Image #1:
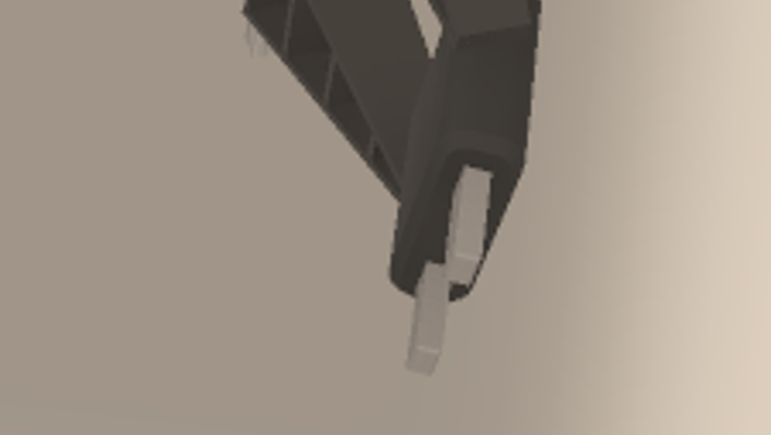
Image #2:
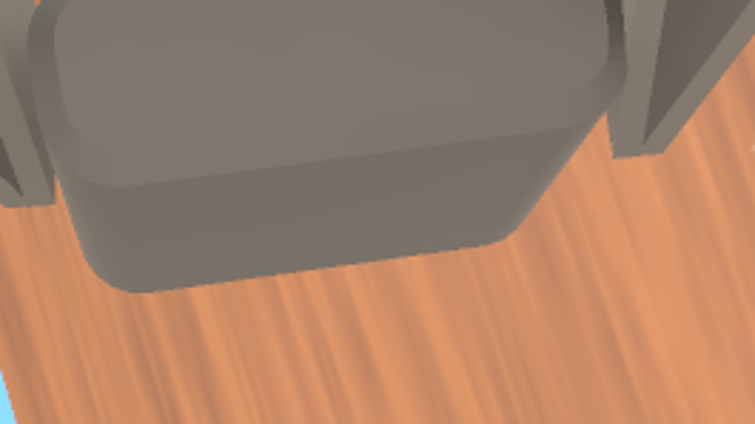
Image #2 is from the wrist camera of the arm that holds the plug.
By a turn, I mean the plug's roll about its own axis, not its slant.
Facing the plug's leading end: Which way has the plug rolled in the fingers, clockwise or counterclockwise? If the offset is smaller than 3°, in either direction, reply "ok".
Clockwise
